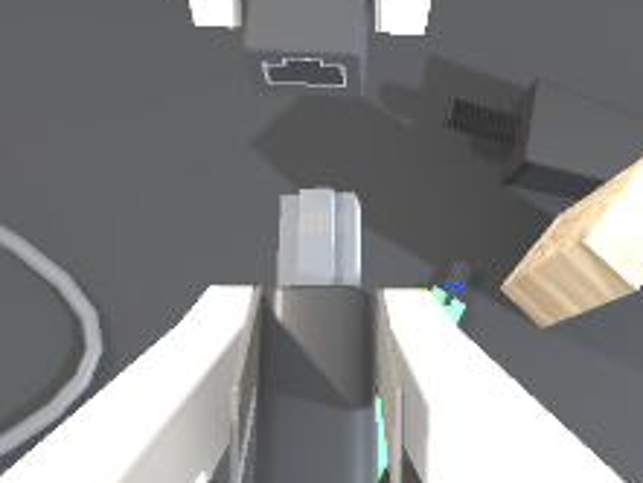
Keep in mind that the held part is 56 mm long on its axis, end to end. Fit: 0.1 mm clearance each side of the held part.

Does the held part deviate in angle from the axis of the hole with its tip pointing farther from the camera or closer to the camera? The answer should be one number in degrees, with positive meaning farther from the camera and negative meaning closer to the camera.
5
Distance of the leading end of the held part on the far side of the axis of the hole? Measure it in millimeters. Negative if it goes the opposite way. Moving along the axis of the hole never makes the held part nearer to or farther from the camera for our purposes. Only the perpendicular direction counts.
9.5
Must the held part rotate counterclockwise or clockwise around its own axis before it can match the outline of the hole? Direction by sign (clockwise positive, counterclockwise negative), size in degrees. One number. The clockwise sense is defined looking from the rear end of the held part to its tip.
5
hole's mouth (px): (305, 74)
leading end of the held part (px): (321, 200)
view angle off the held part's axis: 69°
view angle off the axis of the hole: 67°
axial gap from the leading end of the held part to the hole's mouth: 16.9 mm
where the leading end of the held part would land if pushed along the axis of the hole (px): (328, 99)
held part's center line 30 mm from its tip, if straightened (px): (305, 410)
